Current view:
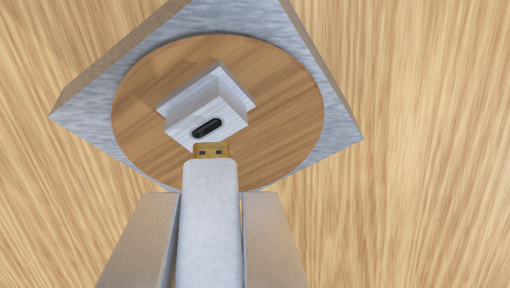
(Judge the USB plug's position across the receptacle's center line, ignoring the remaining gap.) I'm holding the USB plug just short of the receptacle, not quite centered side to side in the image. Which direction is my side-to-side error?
Rightward.
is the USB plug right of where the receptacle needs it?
yes
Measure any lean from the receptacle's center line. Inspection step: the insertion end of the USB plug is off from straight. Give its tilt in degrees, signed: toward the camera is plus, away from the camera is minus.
4°
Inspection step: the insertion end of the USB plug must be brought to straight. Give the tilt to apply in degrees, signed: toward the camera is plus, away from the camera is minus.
-4°
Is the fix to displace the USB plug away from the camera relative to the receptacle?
Yes
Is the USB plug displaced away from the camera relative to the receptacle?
No
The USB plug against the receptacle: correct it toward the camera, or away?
away
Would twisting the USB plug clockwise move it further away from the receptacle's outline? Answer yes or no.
Yes
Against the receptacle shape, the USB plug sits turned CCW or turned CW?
CW
